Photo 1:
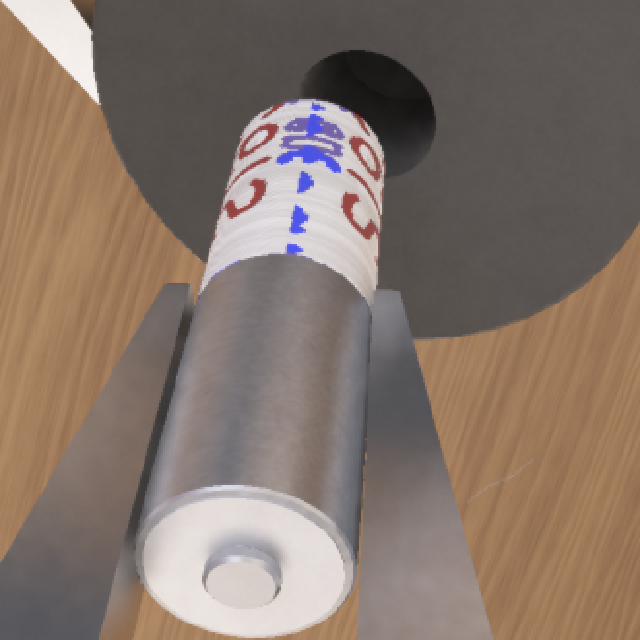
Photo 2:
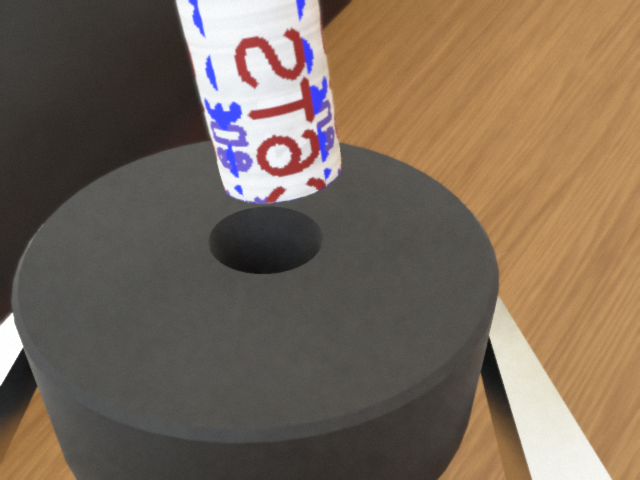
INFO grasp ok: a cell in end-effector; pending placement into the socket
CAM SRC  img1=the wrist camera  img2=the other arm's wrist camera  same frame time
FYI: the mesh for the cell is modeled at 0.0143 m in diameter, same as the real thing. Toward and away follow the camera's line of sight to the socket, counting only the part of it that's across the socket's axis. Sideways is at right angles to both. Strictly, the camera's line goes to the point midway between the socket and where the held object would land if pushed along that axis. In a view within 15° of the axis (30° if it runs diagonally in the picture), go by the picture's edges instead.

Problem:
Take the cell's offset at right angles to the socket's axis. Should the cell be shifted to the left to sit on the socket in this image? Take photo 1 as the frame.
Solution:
No
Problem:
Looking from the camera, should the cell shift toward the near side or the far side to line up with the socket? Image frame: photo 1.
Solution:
Near side
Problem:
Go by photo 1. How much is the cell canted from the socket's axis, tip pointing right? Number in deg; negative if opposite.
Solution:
-10
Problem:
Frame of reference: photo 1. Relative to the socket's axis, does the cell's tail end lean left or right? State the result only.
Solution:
Right
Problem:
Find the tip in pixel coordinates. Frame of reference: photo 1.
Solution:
(310, 162)
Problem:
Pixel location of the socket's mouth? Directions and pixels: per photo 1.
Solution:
(364, 117)
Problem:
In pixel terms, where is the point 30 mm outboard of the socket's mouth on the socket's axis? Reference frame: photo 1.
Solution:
(280, 287)
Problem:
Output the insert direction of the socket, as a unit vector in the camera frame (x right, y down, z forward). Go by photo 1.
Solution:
[0.23, -0.55, 0.80]
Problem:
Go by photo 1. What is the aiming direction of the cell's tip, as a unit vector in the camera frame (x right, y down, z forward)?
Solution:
[0.05, -0.57, 0.82]
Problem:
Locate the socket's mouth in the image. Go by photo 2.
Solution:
(266, 237)
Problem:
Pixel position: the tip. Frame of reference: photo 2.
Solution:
(283, 176)
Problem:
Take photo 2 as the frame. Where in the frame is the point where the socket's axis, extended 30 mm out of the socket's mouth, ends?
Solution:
(254, 1)
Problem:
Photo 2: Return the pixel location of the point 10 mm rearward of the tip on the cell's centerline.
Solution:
(267, 96)
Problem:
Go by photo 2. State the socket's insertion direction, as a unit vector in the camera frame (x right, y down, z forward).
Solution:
[-0.01, 0.81, 0.59]
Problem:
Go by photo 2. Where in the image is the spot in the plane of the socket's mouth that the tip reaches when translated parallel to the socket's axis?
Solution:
(285, 244)
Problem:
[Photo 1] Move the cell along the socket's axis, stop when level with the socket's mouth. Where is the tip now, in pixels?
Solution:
(337, 113)
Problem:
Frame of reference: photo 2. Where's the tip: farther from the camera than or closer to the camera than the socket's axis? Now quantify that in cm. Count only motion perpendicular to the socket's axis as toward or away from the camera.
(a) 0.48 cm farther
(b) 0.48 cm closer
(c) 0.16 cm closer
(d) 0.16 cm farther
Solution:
c
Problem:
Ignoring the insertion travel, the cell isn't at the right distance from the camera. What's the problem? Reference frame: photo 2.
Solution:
It's too close to the camera.
